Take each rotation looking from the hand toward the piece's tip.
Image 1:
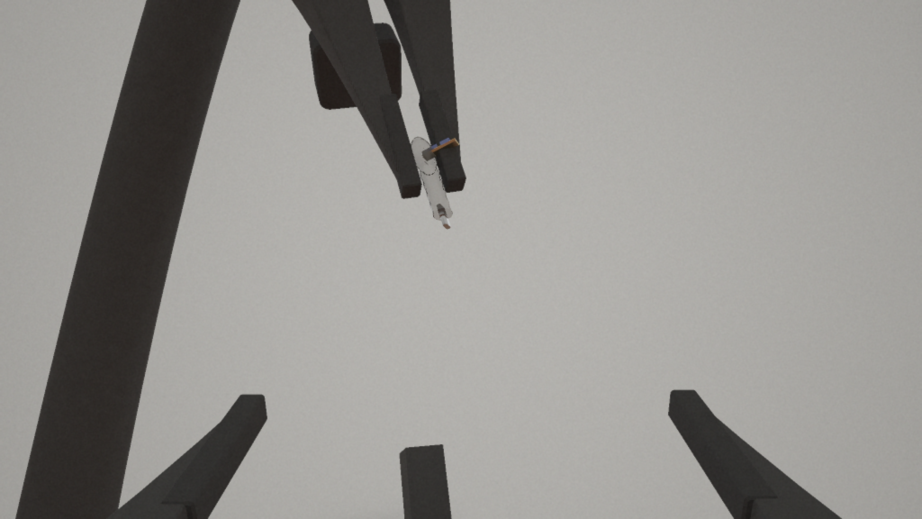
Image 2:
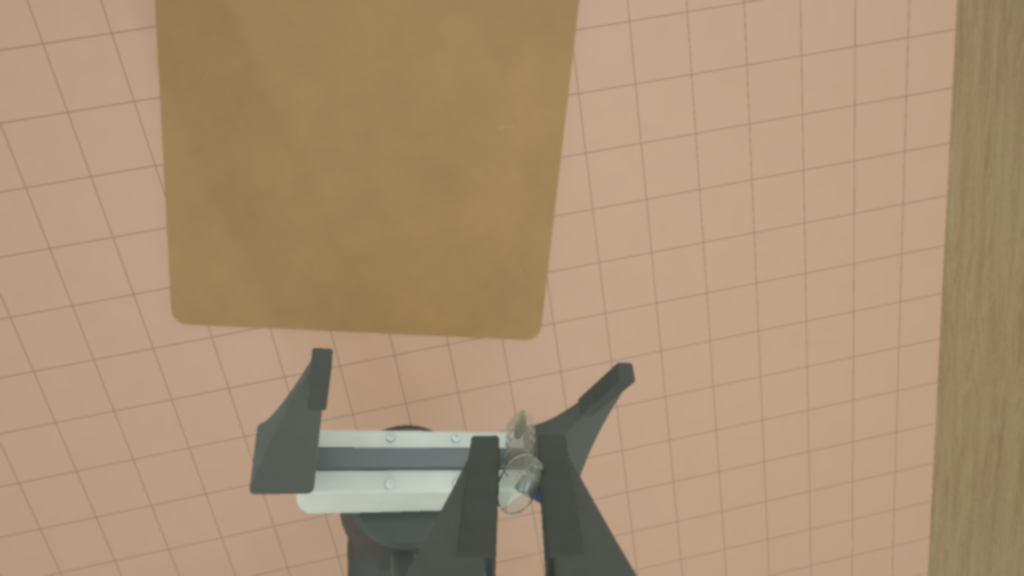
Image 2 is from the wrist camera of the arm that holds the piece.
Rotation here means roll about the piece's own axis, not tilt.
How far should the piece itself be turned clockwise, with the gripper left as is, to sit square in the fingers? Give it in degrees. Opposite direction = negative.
-32.0
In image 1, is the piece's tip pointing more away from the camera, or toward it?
toward
